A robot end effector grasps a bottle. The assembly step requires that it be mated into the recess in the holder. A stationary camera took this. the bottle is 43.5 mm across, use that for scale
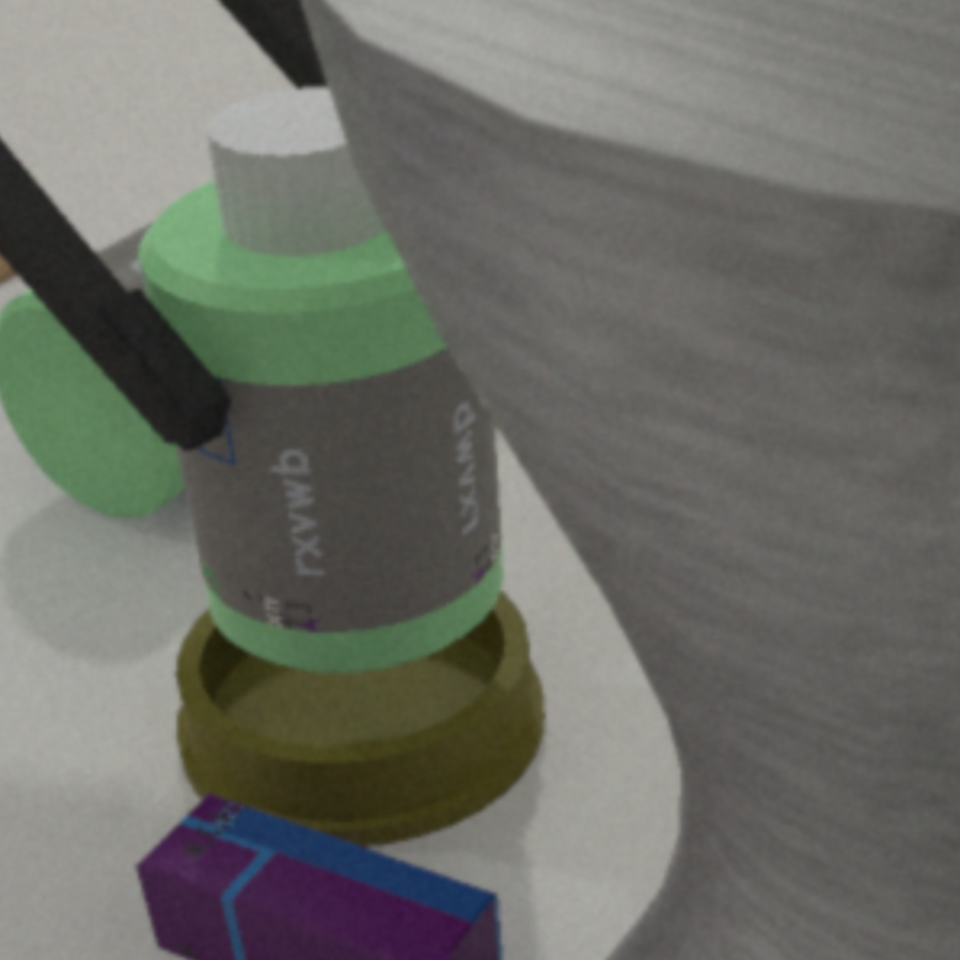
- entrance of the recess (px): (352, 649)
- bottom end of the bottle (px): (357, 592)
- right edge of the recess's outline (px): (503, 631)
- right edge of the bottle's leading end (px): (489, 576)
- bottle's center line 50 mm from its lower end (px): (314, 263)
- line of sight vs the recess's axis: 54.7°
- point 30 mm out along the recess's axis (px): (329, 477)
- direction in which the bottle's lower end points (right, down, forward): [0.05, 0.72, 0.69]
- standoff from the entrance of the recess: 13.2 mm
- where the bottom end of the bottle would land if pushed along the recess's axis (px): (366, 665)
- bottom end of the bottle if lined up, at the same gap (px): (342, 577)
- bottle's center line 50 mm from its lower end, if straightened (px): (314, 263)
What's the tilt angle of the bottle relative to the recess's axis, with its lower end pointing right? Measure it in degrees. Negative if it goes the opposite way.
0.0
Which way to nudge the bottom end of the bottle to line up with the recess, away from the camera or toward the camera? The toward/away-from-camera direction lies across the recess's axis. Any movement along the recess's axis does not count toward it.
away
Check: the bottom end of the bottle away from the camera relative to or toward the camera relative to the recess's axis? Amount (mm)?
toward, 4.6 mm
